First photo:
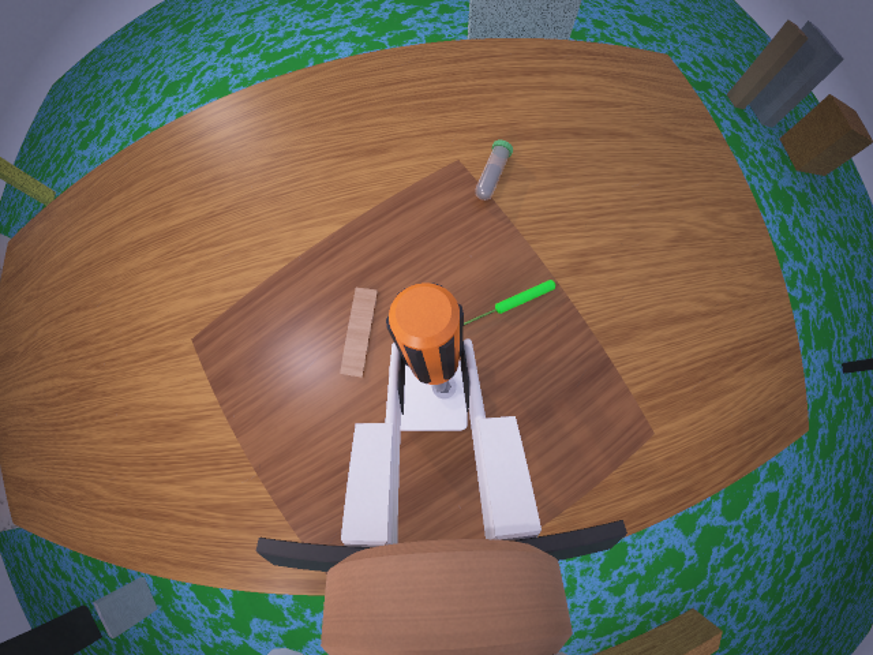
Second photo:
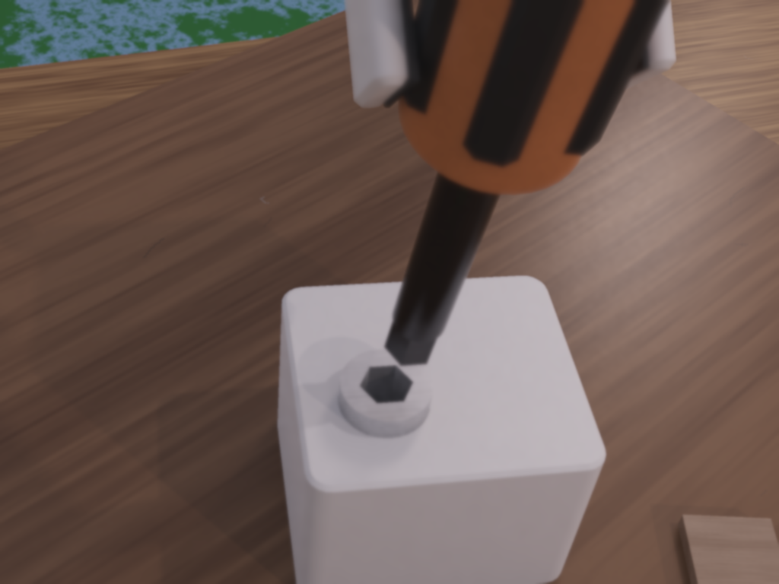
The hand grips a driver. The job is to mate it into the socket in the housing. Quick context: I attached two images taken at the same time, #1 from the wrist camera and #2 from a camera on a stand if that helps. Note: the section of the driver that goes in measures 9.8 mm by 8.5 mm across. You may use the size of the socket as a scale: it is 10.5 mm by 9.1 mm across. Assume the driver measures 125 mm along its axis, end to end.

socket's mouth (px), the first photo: (444, 386)
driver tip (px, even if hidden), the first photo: (439, 386)
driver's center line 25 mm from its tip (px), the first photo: (437, 377)
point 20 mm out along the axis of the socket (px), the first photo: (444, 386)
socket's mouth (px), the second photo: (386, 383)
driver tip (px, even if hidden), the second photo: (409, 346)
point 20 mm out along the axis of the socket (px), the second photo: (396, 312)
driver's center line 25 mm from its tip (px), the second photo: (436, 271)
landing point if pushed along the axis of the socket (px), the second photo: (403, 384)
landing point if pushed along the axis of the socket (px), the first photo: (439, 386)

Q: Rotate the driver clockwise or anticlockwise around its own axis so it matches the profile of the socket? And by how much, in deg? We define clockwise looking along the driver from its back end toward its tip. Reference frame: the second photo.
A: 2° clockwise

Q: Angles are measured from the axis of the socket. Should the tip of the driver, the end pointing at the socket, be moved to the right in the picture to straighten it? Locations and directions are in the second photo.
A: Yes

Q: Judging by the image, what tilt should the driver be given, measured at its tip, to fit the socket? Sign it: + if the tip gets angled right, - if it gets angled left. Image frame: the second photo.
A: 6°

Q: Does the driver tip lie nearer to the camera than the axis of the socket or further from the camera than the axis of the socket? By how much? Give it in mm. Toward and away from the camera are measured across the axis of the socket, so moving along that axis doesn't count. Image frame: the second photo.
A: 0.4 mm further

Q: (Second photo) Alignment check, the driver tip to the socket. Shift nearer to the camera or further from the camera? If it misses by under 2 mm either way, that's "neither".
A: neither

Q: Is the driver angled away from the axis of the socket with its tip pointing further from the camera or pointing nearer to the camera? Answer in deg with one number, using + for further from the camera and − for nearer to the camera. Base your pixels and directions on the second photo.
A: 11

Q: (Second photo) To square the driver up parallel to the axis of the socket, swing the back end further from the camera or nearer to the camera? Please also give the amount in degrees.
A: 11° further

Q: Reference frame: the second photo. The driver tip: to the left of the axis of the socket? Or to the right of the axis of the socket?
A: right

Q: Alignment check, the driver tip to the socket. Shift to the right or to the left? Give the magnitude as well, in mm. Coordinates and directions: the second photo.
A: 3.1 mm left

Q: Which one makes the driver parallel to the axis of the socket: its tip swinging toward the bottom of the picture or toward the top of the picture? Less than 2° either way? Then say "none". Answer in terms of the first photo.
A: up

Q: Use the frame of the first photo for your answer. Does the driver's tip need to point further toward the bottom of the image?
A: No
